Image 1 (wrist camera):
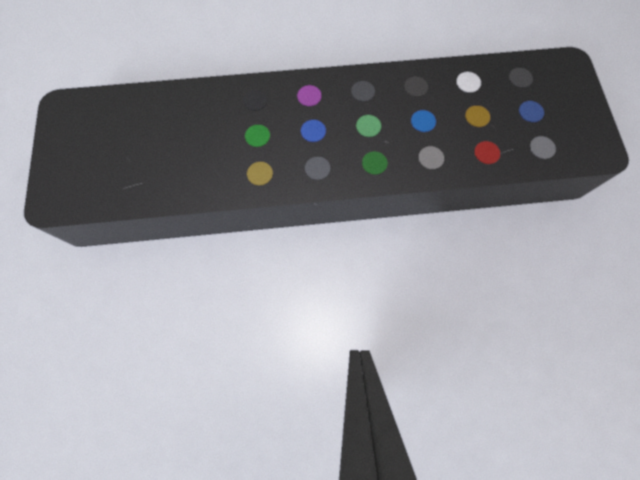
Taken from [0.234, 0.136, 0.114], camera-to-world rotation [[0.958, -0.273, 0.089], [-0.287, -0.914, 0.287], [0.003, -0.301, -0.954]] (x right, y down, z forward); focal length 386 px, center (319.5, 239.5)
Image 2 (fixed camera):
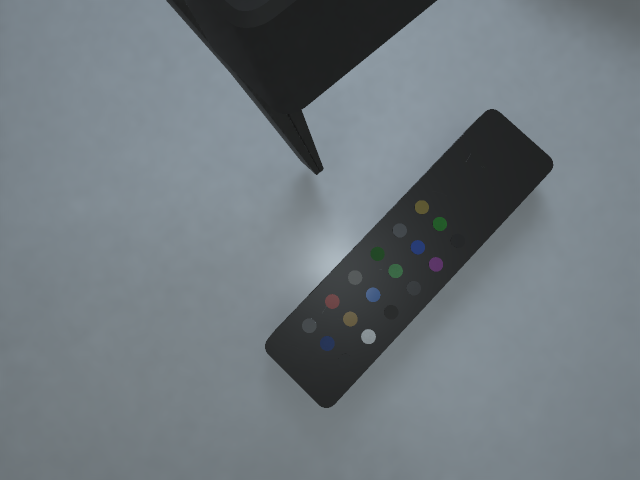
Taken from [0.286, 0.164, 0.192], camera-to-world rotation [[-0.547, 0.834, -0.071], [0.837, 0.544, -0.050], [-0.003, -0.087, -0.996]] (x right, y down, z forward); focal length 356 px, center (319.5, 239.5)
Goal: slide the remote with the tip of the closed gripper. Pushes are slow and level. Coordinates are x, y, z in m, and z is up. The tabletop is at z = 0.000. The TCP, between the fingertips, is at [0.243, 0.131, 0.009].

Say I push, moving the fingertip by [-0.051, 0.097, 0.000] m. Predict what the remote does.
It slides, and turns clockwise by about 25° (seen from above).
